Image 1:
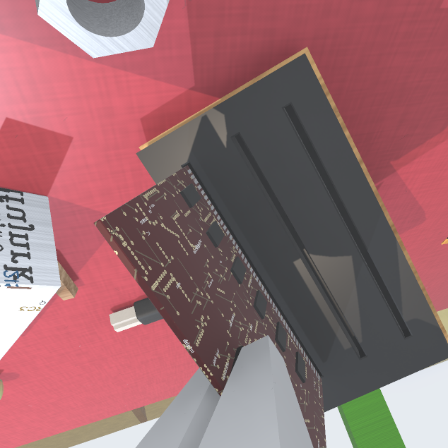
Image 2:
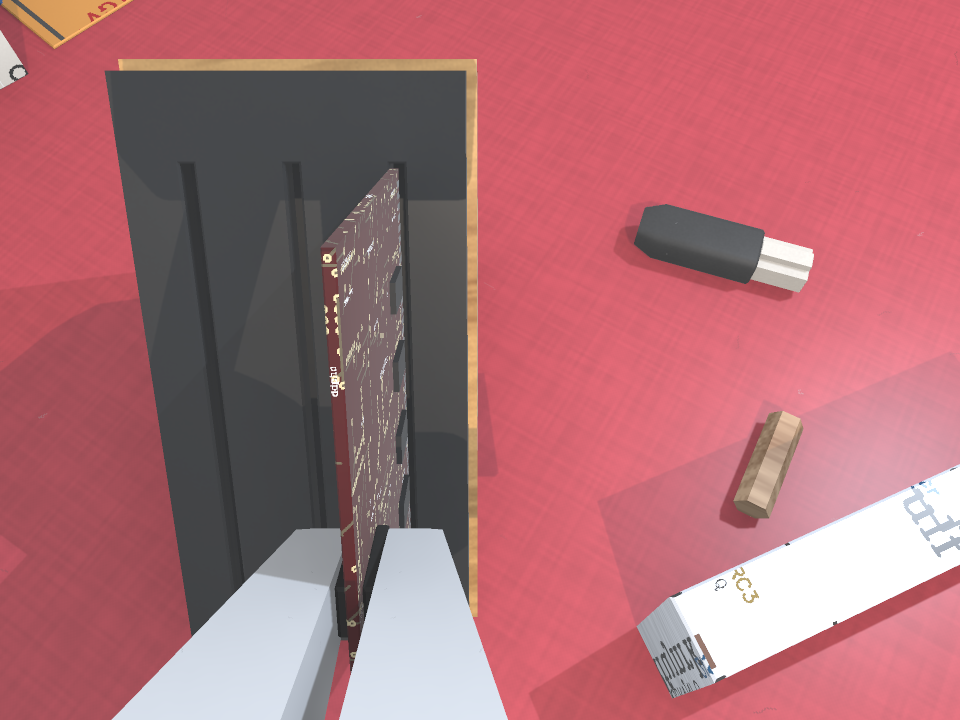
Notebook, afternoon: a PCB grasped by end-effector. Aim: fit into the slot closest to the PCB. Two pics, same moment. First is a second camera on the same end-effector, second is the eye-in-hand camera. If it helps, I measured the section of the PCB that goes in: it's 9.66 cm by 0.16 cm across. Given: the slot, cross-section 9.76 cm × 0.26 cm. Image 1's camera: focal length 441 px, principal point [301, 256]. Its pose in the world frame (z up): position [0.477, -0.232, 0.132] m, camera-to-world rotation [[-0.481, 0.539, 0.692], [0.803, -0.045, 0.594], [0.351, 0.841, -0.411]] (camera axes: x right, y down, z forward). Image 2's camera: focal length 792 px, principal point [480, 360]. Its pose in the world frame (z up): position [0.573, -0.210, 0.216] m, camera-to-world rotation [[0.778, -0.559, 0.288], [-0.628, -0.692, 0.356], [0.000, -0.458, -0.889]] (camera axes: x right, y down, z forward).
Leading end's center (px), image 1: [258, 282]
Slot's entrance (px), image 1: [258, 280]
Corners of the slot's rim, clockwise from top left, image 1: [185, 170], [191, 166], [320, 373], [315, 375]
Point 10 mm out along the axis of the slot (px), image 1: [256, 291]
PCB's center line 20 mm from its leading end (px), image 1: [253, 307]
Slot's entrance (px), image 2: [405, 404]
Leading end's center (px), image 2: [402, 409]
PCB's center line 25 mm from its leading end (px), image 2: [390, 467]
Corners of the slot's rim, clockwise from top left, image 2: [390, 172], [404, 172], [417, 595], [406, 595]
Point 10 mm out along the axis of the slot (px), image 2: [401, 425]
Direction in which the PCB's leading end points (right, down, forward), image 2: [0.00, -0.35, 0.94]
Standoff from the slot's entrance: 2 mm
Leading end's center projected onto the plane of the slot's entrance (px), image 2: [404, 404]
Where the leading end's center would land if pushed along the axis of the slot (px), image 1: [259, 280]

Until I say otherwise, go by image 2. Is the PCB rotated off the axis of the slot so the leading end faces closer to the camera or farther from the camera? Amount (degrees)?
0.1° closer

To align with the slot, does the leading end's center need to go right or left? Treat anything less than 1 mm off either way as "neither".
neither
